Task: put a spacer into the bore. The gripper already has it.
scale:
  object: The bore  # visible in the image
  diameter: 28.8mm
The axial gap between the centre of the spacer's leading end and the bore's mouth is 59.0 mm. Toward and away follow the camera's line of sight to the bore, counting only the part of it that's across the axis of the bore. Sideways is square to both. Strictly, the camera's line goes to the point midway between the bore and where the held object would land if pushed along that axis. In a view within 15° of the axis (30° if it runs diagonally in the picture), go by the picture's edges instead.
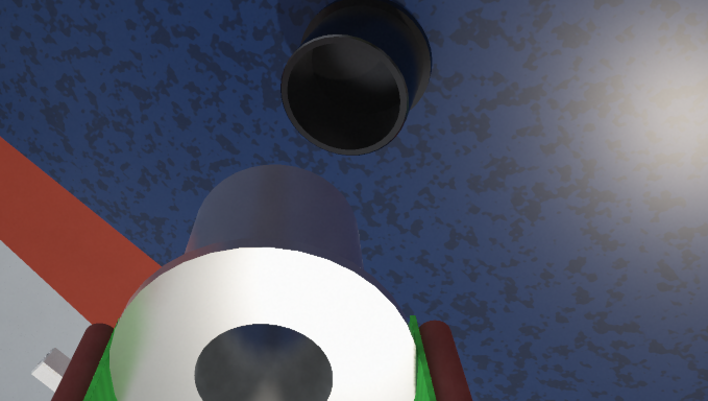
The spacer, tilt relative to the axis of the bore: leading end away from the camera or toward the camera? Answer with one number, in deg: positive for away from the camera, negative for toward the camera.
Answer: 15
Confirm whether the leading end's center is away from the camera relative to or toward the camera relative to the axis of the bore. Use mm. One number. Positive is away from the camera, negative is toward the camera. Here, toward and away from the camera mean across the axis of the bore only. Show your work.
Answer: Leading end at (276, 239), bore at (342, 99)
Gap along the axis ≈ 59.0 mm
Pushed straight in, it lands at (359, 91)
Its miss has a component of 15.2 px toward the camera
Scale that way ≈ 3.62 px/mm
Offset = 15.2 / 3.62 = 4.2 mm
Answer: -4.2
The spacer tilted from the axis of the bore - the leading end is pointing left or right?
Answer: Left
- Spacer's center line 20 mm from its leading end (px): (269, 313)
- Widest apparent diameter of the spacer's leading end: 164 px
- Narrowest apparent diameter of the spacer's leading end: 141 px
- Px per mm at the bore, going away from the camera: 3.6
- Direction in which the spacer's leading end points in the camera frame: [0.01, -0.43, 0.90]
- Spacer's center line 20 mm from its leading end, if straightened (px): (228, 324)
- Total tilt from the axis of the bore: 19°
